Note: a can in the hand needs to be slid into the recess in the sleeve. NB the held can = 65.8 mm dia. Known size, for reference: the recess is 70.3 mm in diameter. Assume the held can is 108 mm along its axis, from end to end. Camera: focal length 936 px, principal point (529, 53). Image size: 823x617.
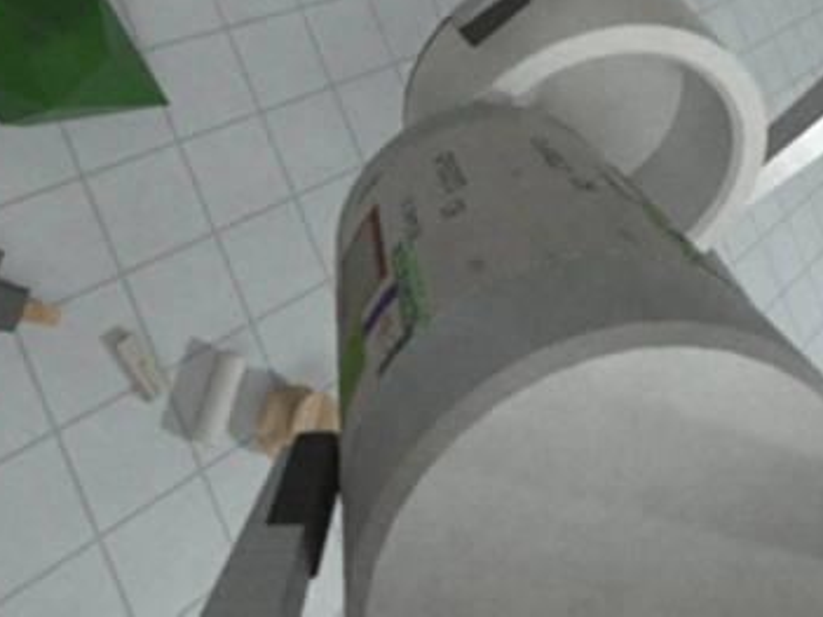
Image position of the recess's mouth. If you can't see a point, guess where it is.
(604, 182)

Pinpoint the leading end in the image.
(483, 243)

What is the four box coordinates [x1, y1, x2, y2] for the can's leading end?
[344, 109, 615, 370]

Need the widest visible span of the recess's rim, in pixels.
288 px

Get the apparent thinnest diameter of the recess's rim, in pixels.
211 px

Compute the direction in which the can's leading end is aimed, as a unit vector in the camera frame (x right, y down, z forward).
[-0.21, -0.18, 0.96]

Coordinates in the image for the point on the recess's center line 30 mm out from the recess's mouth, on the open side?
(652, 267)

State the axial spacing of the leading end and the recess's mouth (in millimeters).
12 mm

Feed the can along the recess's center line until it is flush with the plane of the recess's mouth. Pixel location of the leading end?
(471, 208)

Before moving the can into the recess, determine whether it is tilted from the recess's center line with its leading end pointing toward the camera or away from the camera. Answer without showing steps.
away

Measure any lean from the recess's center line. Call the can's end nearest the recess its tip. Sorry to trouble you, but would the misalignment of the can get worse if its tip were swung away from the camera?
Yes

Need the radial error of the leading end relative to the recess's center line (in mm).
33 mm
